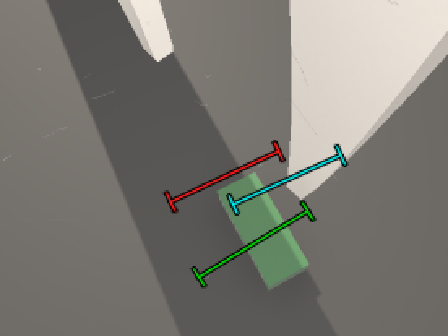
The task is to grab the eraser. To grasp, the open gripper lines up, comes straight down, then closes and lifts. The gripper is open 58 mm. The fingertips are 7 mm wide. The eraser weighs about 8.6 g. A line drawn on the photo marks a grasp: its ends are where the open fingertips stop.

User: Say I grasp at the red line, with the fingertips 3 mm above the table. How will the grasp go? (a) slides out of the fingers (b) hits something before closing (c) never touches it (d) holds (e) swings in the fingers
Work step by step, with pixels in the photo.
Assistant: Open fingertips: (170, 201) and (278, 151)
Way in: clear.
Between the pads: nothing. They close 4 mm to the side of it.
Answer: c
